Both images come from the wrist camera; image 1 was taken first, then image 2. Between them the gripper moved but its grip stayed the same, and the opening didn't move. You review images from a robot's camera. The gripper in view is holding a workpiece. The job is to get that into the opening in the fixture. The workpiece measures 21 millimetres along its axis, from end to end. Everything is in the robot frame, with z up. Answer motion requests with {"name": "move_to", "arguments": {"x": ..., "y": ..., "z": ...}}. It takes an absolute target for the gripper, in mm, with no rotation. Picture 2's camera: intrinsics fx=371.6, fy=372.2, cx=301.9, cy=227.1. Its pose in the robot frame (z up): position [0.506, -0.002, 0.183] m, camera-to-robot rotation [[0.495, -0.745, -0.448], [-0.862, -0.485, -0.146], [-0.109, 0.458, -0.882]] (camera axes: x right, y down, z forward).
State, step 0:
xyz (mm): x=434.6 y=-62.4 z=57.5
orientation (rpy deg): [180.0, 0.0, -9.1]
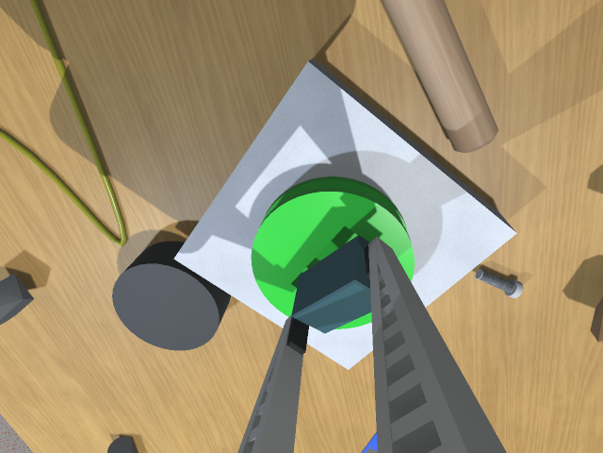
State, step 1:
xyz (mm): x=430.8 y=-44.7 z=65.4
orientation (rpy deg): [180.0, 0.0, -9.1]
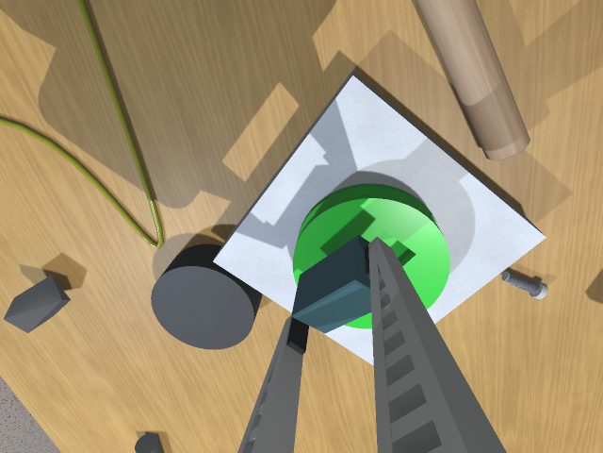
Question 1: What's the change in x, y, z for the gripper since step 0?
x=-3.8 y=17.7 z=7.9
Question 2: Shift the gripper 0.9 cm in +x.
{"name": "move_to", "arguments": {"x": 439.8, "y": -44.7, "z": 65.4}}
